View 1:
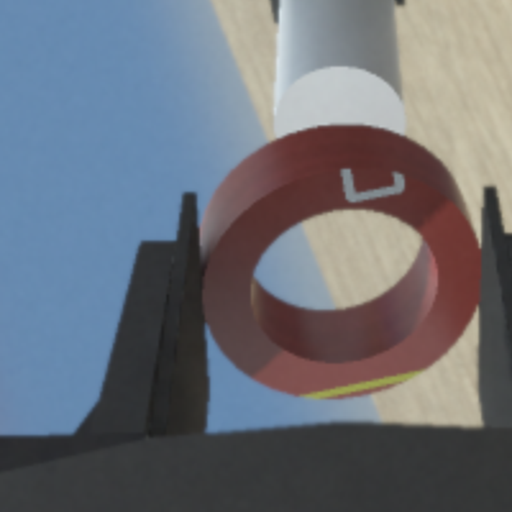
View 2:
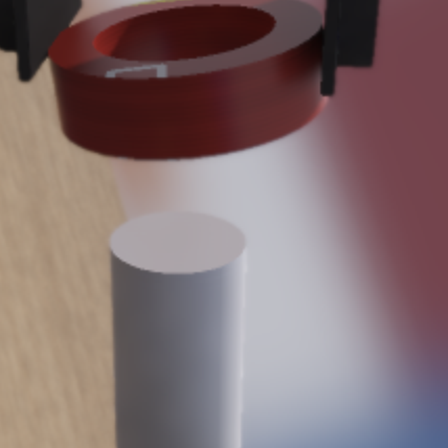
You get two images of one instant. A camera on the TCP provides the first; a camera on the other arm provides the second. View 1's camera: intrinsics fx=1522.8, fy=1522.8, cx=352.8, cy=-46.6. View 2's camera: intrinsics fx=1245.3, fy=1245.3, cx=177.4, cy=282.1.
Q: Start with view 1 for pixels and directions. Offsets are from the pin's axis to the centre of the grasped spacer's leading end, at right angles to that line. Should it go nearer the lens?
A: Yes

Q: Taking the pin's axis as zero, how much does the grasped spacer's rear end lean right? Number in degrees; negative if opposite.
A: 7

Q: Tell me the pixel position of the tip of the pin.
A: (339, 124)

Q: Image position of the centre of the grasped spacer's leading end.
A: (334, 237)

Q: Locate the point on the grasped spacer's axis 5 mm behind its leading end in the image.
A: (342, 277)

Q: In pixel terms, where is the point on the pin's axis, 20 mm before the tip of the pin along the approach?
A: (343, 276)

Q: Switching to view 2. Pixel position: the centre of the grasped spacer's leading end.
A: (193, 110)

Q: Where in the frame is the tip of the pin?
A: (177, 240)

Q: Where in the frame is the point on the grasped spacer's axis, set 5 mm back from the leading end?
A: (186, 48)

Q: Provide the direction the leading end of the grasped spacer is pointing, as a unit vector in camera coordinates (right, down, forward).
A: [0.12, 0.88, 0.46]

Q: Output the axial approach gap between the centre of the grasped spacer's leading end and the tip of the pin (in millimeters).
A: 9 mm

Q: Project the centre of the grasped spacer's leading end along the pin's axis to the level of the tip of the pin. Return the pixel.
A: (192, 216)

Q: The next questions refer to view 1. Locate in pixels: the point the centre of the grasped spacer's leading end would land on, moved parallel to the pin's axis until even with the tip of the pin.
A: (333, 170)
